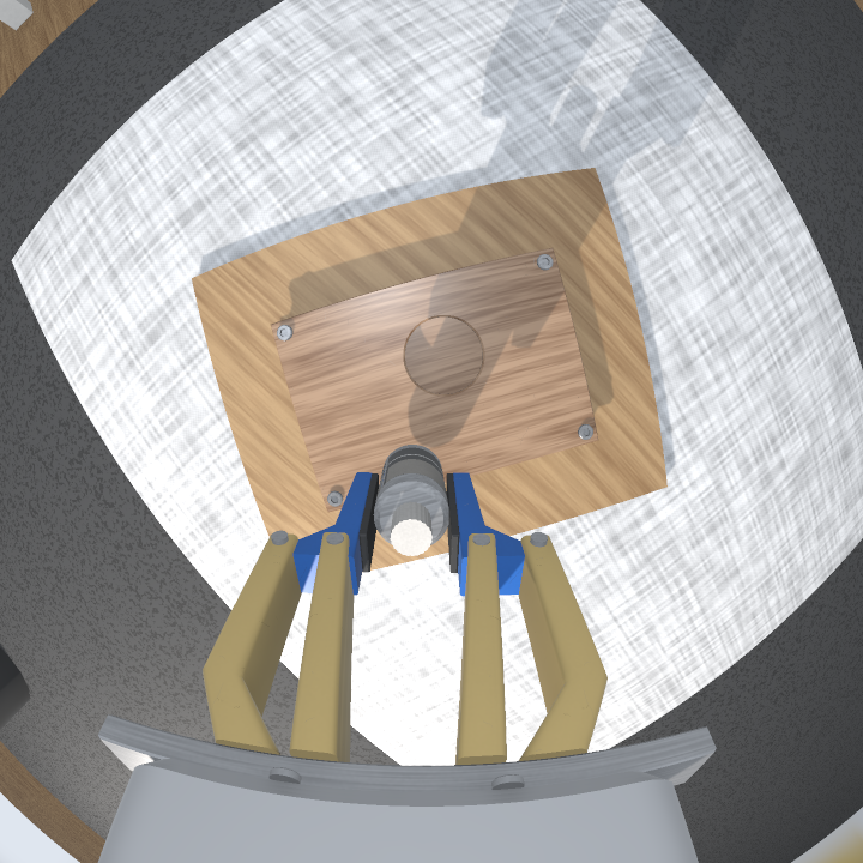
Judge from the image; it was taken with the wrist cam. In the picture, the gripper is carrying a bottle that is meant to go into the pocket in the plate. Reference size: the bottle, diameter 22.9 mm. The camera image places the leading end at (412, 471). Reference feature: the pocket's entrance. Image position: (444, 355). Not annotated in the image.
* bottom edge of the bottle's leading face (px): (412, 494)
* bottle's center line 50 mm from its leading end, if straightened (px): (407, 517)

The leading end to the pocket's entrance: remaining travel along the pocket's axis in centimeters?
Unclear when looking along the axis: roughly 0.30 to 2.20 cm. A side view would help.

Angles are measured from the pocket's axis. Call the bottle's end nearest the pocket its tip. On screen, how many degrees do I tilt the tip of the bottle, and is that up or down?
4°, down

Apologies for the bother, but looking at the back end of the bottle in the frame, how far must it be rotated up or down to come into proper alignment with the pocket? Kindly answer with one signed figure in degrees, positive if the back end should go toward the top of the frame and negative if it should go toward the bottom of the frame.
+4°

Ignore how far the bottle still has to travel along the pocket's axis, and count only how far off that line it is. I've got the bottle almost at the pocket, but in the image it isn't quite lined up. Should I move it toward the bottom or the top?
top
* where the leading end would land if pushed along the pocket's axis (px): (413, 464)

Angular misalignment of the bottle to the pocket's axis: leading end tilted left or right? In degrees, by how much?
left, 1°
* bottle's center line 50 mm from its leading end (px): (411, 528)

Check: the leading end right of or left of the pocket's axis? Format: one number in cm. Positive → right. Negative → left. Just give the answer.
-1.23

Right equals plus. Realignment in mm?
12.3 mm
